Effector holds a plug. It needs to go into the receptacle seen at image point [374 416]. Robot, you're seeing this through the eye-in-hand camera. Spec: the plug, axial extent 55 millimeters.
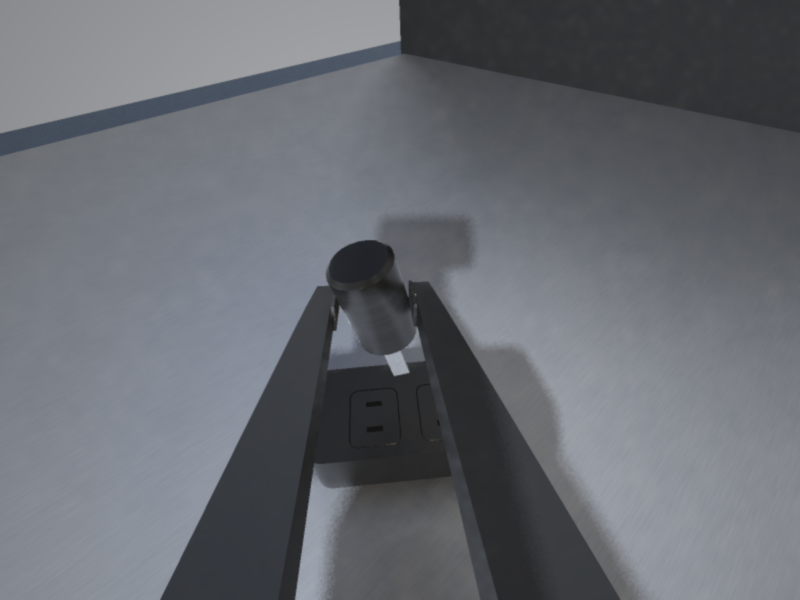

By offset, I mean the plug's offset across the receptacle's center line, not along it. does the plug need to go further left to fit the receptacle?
yes
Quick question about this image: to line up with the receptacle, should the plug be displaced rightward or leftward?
It should be displaced leftward.
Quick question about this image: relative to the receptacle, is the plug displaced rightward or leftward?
It's displaced rightward.
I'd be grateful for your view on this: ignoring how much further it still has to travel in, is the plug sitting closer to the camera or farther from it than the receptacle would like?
farther
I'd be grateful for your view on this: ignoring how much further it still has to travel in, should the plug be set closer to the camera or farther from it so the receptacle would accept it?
closer
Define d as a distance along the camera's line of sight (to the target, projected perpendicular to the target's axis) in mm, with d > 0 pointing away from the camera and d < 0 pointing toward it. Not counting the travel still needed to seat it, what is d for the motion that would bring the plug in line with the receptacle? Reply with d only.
-4.7
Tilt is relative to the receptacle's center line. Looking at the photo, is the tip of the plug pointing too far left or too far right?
It's pointing too far right.
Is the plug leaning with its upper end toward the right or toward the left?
Its upper end is leaning toward the left.
